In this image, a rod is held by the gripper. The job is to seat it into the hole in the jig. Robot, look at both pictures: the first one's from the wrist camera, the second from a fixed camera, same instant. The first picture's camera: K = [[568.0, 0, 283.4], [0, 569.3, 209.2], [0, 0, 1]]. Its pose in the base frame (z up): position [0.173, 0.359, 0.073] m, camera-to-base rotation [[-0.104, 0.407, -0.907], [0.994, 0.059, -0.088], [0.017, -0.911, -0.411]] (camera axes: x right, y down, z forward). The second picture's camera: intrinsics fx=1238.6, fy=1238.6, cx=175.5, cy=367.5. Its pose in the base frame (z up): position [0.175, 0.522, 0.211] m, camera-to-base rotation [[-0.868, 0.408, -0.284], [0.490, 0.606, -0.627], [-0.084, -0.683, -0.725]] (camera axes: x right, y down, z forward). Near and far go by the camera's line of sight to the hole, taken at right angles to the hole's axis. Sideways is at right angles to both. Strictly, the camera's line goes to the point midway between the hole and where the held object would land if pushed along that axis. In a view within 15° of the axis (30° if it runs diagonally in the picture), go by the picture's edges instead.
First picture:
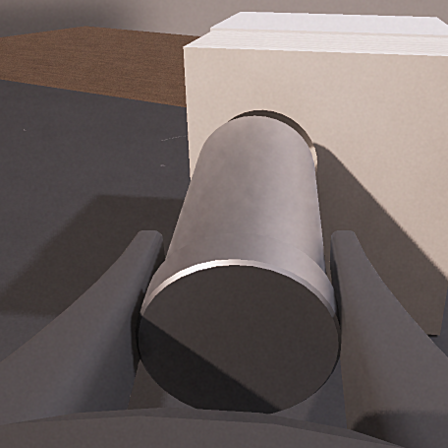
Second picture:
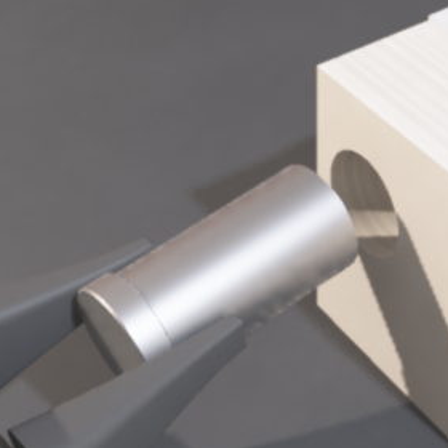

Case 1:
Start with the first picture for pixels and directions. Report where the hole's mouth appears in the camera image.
(263,163)

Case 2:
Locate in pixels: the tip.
(256,171)

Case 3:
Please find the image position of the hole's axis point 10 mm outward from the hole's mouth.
(257,177)

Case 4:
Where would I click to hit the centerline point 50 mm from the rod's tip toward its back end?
(241,314)

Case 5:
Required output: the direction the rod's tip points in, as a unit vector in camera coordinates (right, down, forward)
[0.00, -0.49, 0.87]

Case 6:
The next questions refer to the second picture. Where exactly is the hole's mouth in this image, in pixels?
(363,204)

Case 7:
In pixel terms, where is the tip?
(318,216)

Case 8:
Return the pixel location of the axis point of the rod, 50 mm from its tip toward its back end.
(141,330)

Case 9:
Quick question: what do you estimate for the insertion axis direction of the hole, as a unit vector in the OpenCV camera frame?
[0.87, -0.41, 0.28]

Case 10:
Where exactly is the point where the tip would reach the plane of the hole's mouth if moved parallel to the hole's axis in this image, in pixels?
(363,196)

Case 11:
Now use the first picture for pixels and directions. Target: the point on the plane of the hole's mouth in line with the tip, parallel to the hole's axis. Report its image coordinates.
(263,154)

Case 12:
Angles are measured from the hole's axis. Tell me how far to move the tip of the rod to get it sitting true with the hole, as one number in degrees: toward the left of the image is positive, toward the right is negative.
-7°

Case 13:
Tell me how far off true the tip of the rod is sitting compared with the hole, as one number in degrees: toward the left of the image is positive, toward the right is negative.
7°

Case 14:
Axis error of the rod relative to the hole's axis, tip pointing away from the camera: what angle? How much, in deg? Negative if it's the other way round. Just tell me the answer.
-2

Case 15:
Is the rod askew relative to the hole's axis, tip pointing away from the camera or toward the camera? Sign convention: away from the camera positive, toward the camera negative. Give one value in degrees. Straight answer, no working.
-2

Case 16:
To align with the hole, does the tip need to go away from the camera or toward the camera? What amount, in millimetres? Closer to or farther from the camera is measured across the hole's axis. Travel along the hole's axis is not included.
Away, 2.2 mm

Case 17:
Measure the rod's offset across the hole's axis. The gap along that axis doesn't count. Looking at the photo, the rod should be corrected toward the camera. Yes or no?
No
